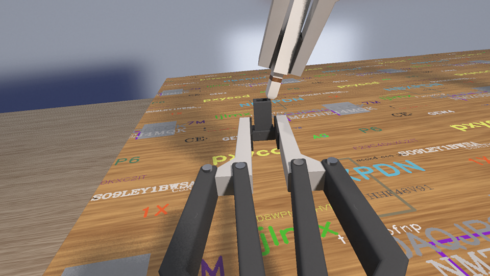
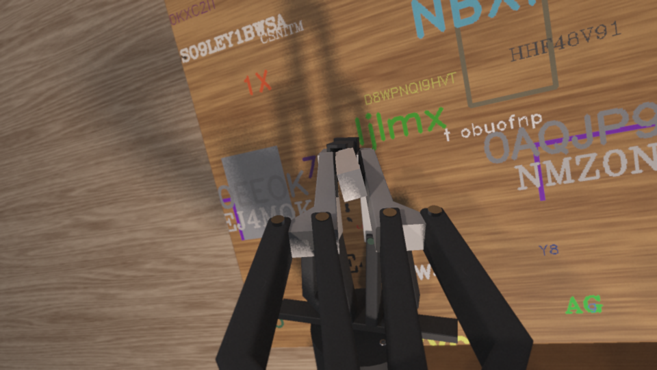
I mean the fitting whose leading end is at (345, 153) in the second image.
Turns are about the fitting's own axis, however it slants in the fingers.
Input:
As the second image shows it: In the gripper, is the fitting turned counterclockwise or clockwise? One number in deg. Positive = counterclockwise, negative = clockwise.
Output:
12
